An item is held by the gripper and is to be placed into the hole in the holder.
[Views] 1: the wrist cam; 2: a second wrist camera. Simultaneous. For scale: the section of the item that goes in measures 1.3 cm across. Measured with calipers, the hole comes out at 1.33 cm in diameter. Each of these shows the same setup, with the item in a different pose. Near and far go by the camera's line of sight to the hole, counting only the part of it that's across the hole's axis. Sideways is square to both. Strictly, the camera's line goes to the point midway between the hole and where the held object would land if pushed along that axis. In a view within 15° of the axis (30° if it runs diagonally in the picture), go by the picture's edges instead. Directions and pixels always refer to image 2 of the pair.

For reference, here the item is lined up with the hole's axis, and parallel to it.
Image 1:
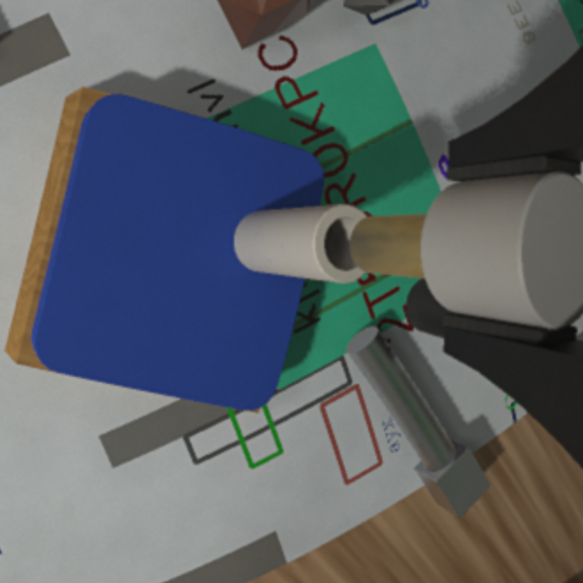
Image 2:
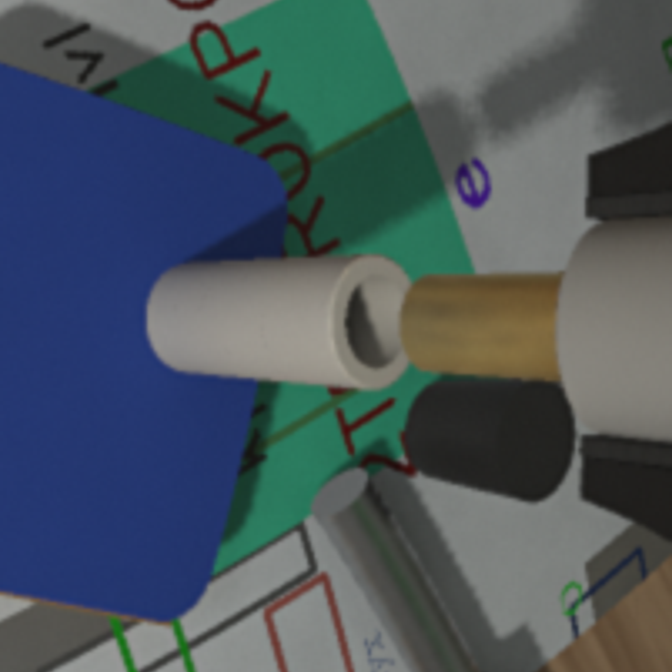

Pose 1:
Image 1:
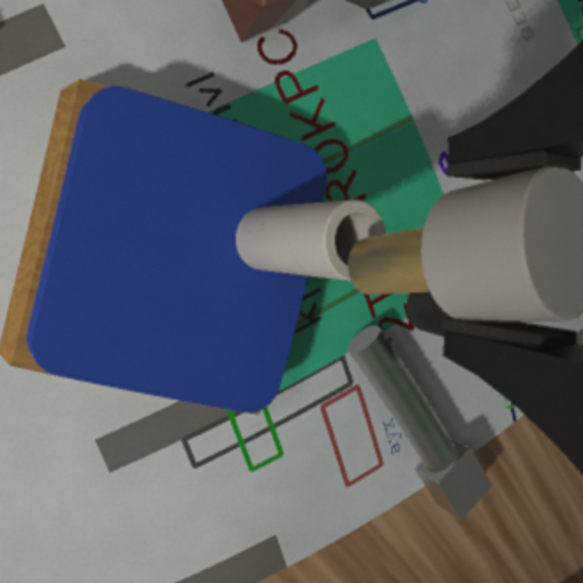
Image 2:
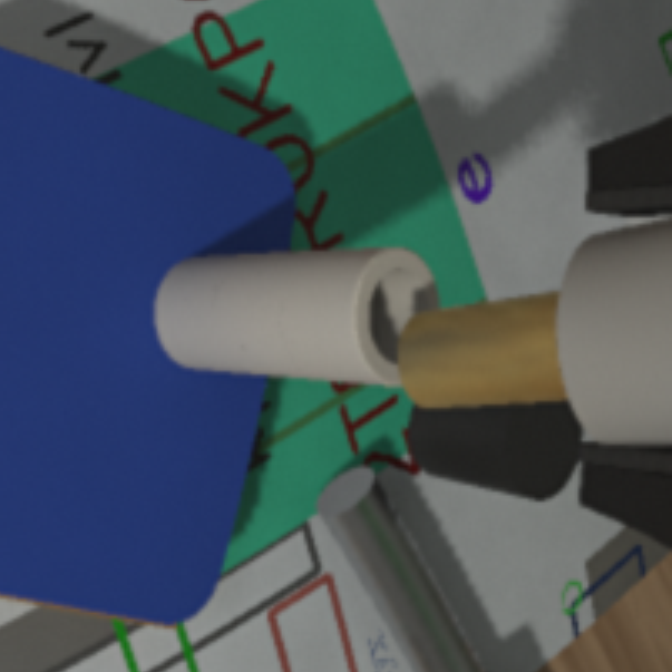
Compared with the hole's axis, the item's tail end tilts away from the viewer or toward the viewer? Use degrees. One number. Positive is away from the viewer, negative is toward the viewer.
-1
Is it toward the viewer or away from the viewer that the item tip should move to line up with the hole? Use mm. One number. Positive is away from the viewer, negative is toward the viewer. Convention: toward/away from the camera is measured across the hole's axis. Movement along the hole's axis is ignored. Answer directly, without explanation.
0.3
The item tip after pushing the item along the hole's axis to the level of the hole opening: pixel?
(397, 357)
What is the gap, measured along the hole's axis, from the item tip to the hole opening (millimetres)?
6.4 mm

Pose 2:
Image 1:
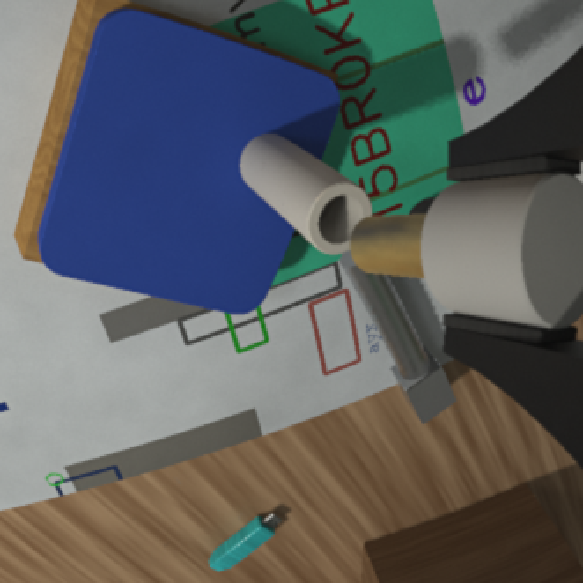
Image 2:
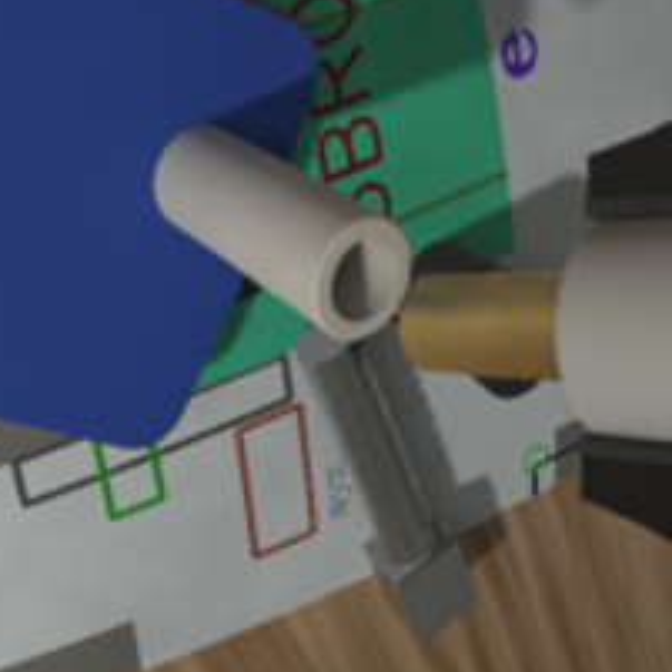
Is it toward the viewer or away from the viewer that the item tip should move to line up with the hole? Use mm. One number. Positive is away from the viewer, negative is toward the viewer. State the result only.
0.0
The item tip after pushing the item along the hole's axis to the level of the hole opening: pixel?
(364, 279)
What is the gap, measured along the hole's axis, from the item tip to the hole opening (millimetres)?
16.2 mm

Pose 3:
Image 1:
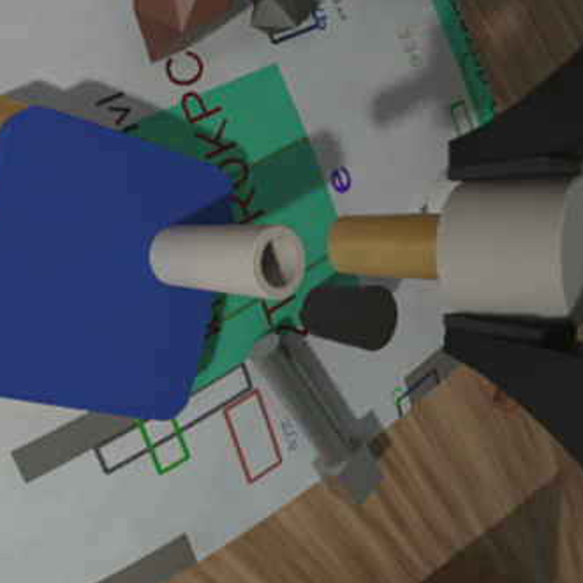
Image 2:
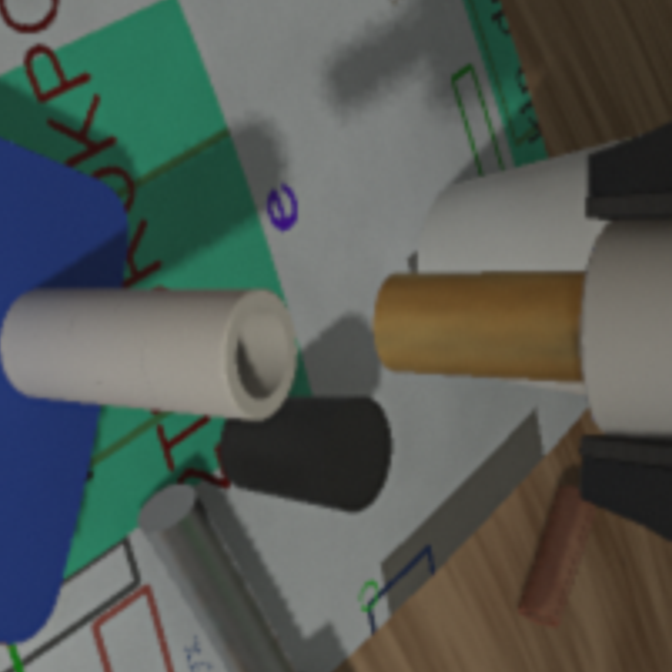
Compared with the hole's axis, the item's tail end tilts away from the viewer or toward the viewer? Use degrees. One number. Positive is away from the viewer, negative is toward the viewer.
0
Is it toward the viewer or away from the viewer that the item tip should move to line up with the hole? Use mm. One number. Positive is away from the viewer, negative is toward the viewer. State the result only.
2.6
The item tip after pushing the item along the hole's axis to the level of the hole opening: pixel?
(253, 319)
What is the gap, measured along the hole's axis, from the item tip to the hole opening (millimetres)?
25.7 mm

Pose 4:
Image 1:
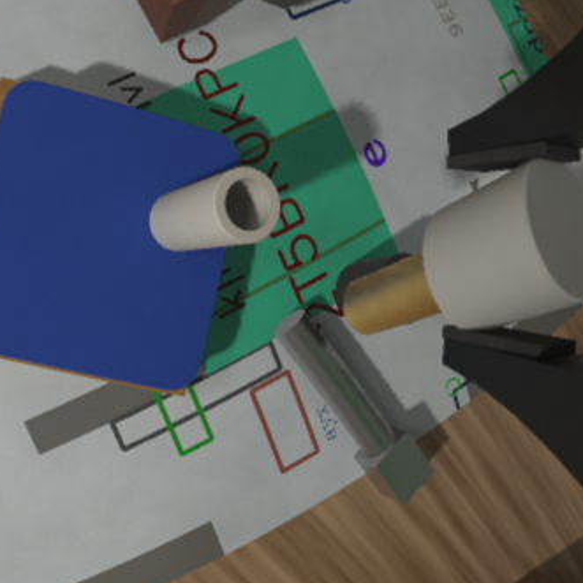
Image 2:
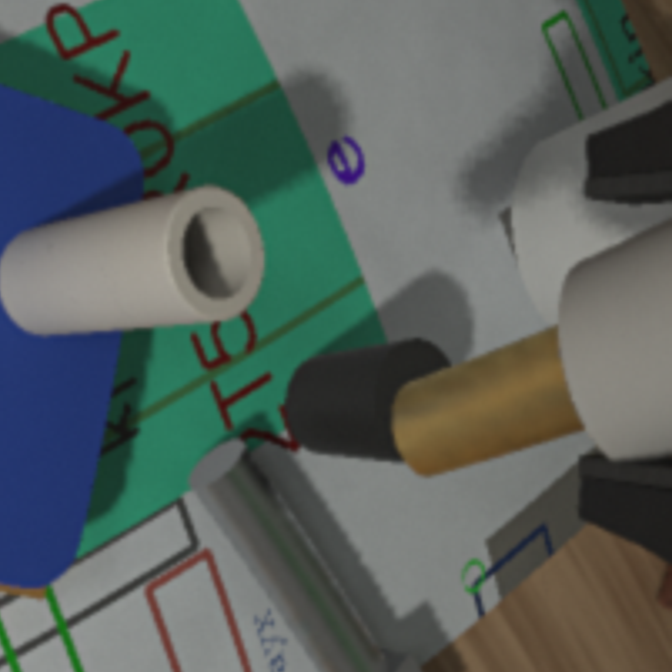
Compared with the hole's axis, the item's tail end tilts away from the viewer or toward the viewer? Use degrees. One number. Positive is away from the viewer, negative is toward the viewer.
3
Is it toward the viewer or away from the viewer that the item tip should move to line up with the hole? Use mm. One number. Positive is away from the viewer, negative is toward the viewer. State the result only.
-17.4
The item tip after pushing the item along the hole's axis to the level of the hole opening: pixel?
(310, 425)
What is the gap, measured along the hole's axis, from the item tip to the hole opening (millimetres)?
23.8 mm
